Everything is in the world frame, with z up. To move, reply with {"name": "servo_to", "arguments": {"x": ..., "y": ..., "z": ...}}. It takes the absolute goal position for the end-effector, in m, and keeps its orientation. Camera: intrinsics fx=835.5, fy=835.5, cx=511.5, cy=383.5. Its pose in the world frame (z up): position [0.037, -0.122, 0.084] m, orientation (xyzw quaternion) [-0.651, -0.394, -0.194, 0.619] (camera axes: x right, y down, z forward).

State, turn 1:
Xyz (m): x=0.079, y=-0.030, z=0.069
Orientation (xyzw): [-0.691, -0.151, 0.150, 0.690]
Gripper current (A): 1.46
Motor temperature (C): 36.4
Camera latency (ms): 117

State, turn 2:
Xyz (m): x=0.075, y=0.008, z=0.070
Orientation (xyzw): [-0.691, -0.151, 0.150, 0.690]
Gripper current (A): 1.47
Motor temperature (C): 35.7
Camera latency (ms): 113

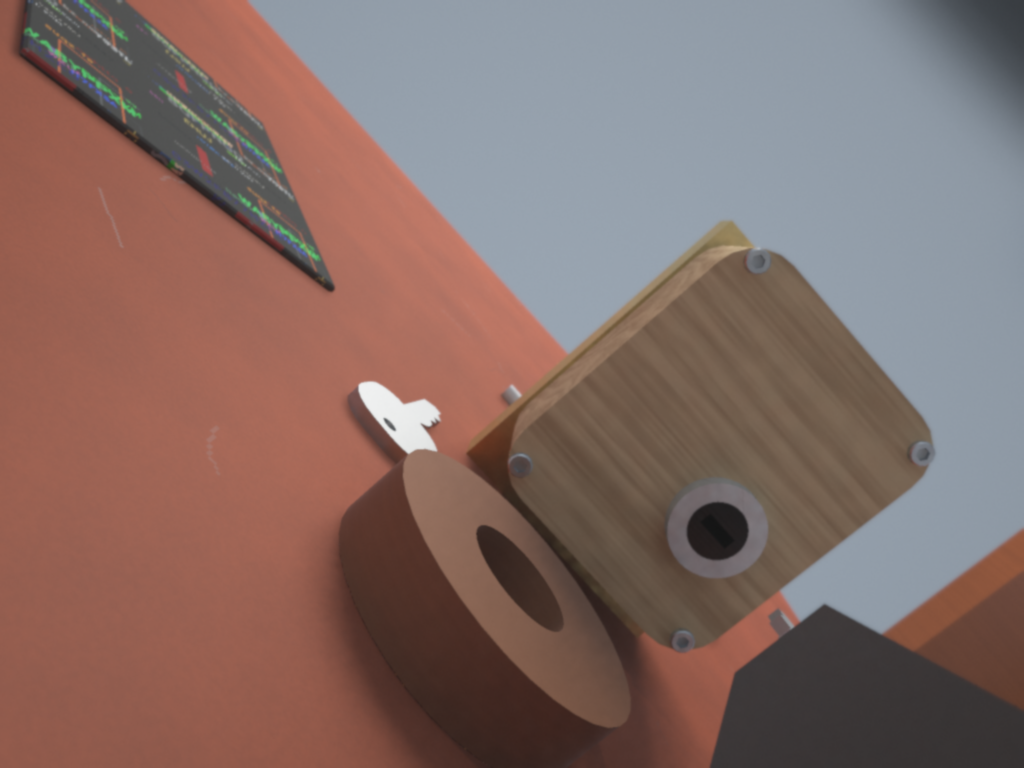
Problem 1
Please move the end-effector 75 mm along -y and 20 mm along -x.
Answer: {"name": "servo_to", "arguments": {"x": 0.055, "y": -0.067, "z": 0.070}}

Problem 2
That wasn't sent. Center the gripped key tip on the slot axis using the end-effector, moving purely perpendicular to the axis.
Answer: {"name": "servo_to", "arguments": {"x": 0.073, "y": 0.007, "z": 0.068}}

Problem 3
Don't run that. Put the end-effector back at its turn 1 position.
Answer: {"name": "servo_to", "arguments": {"x": 0.079, "y": -0.030, "z": 0.069}}
